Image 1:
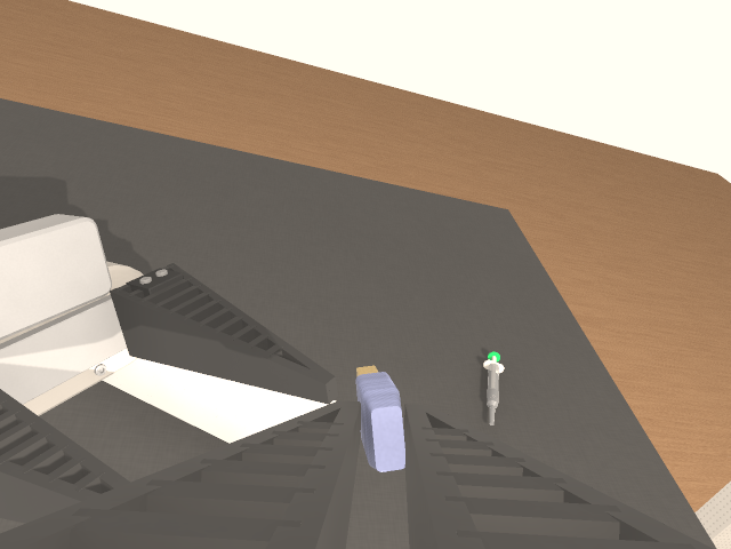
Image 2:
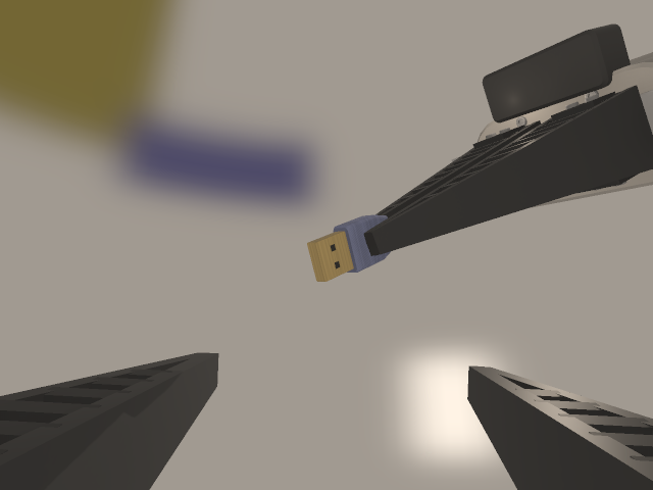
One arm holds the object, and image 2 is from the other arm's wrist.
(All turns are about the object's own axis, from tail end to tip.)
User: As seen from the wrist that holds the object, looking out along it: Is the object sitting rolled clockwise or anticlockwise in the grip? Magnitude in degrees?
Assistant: Anticlockwise, 8°
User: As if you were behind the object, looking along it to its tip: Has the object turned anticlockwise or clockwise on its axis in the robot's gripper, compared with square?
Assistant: Anticlockwise
